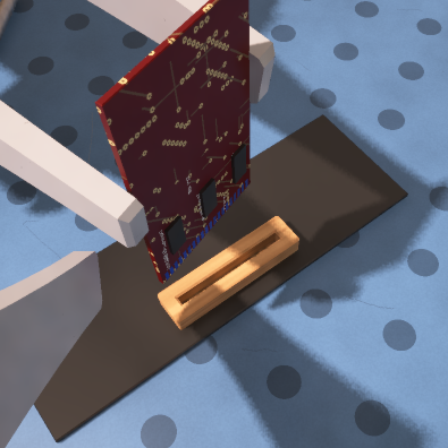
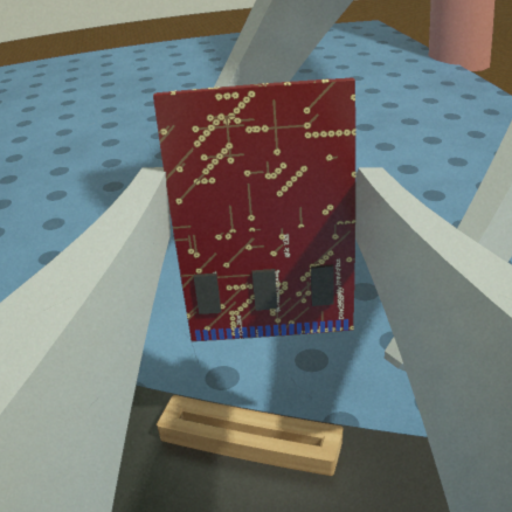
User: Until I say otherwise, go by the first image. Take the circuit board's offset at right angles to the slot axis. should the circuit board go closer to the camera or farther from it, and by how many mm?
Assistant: farther from the camera, 6 mm
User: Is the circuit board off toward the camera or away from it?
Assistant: toward
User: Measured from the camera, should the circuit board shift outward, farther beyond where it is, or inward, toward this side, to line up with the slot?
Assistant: Outward
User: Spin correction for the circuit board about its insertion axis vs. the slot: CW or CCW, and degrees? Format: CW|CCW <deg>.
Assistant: CW 18.2
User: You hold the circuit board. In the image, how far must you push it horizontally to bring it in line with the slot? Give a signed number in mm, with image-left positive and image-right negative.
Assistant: -6 mm
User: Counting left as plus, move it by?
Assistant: -6 mm
